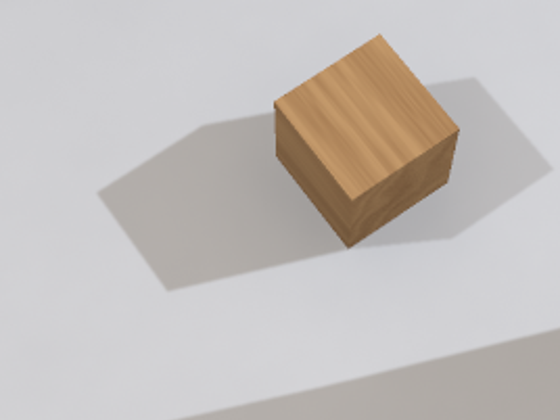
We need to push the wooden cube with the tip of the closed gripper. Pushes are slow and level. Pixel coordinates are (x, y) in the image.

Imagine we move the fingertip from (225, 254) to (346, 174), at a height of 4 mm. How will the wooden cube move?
It slides along with almost no turn.
